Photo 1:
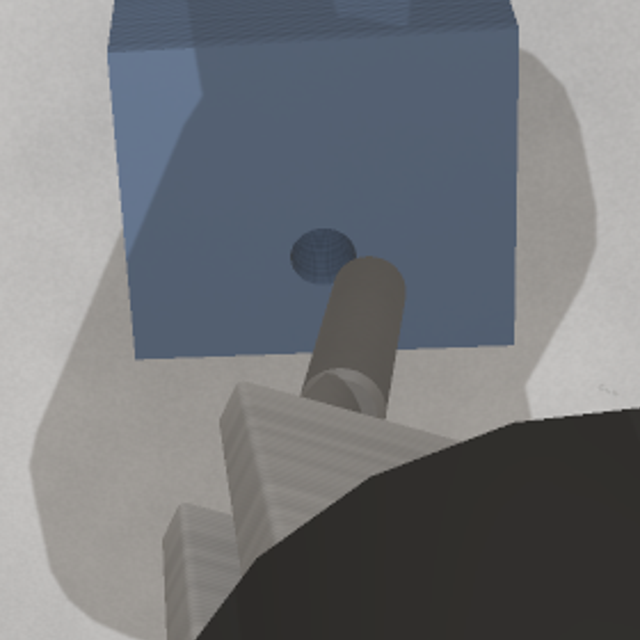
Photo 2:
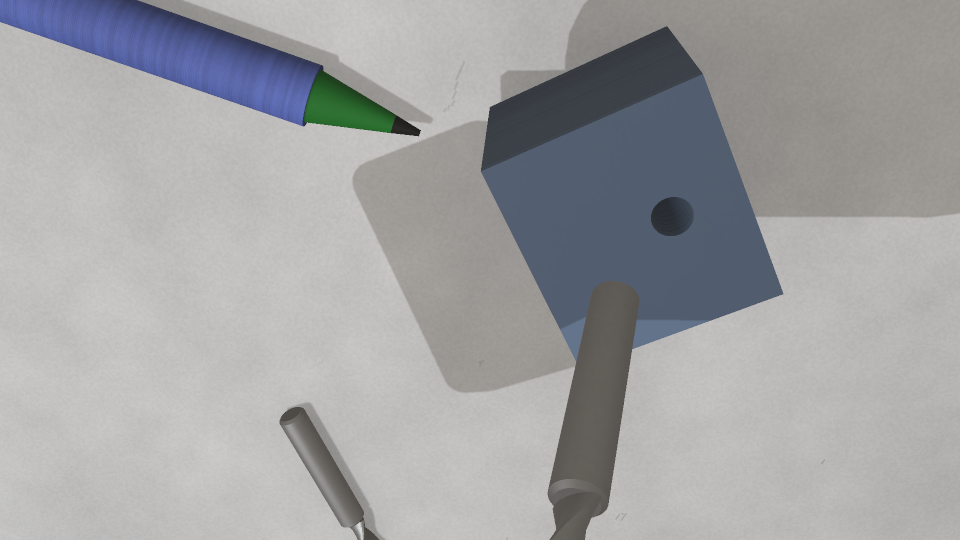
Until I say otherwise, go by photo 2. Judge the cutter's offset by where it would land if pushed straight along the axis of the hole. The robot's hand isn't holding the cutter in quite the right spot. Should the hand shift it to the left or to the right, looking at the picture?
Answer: It should shift it to the right.

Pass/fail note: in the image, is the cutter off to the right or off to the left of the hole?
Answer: Off to the left

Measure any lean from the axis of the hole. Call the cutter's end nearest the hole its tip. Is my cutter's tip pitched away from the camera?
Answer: No.

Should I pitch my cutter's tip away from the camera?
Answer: Yes.

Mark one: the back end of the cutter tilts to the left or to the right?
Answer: left

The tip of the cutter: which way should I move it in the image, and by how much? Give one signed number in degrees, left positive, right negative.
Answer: 14°

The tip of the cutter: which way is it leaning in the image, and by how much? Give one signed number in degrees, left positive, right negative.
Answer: -14°
